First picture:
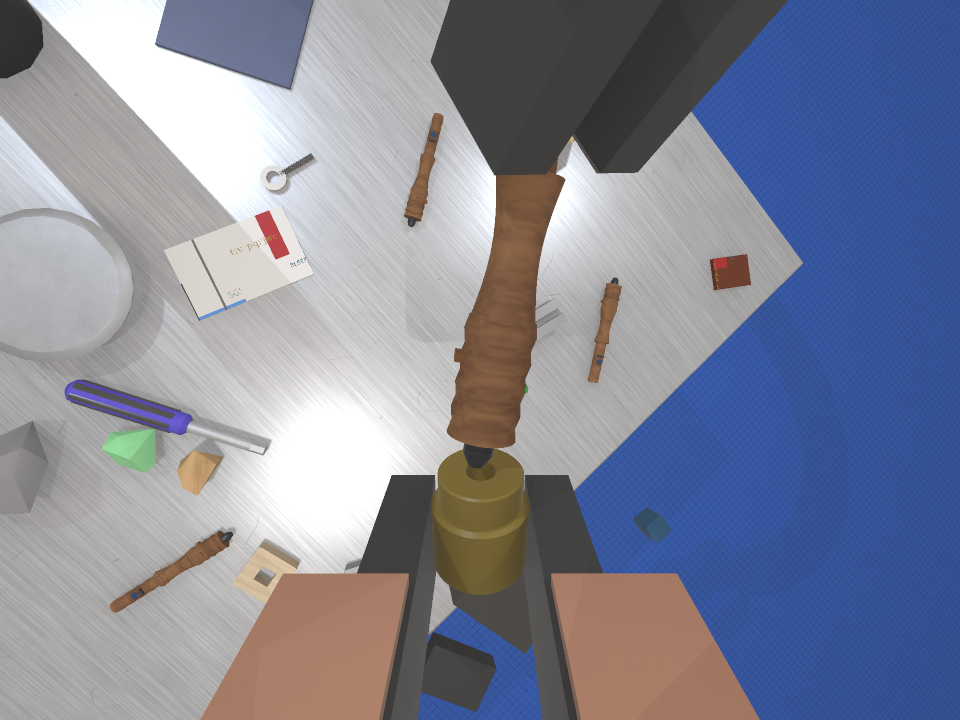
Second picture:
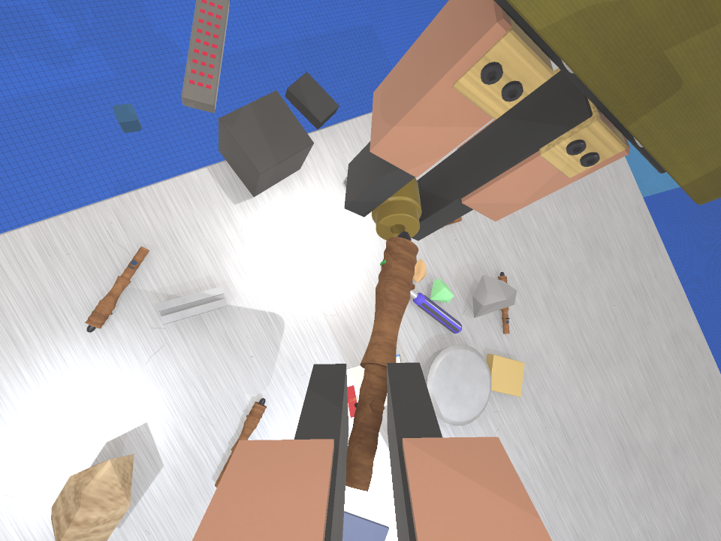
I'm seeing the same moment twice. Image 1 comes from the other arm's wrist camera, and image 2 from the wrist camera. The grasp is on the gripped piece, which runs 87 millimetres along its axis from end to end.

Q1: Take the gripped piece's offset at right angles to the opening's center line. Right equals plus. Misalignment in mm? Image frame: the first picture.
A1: -1.1 mm

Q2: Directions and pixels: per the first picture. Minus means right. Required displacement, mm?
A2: -1.1 mm

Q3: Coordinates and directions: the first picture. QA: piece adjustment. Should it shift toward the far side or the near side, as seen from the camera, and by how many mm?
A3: Far side, 2.7 mm

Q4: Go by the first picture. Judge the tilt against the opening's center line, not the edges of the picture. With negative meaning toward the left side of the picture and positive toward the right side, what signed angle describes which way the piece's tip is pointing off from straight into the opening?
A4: -9.3°

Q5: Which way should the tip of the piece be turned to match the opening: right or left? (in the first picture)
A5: Right

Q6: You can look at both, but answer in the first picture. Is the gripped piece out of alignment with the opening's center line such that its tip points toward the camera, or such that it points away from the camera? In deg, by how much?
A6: toward, 10.1°

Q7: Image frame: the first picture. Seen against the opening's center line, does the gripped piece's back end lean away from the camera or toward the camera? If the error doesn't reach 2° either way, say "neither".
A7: away
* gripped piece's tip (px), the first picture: [475, 464]
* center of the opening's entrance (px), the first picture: [480, 471]
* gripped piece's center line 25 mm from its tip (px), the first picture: [498, 341]
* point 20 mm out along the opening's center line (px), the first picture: [482, 384]
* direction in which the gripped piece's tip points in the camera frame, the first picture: [-0.17, 0.96, 0.24]
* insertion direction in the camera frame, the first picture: [-0.01, 0.91, 0.41]
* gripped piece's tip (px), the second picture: [404, 233]
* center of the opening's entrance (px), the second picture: [397, 229]
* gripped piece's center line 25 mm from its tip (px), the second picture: [393, 289]
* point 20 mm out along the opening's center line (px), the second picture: [401, 270]
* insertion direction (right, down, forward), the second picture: [-0.01, -0.84, 0.54]
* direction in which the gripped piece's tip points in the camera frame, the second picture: [0.22, -0.85, 0.48]
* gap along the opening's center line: 3.7 mm
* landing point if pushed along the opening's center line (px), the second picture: [404, 226]
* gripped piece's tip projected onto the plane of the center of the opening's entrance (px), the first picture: [475, 479]
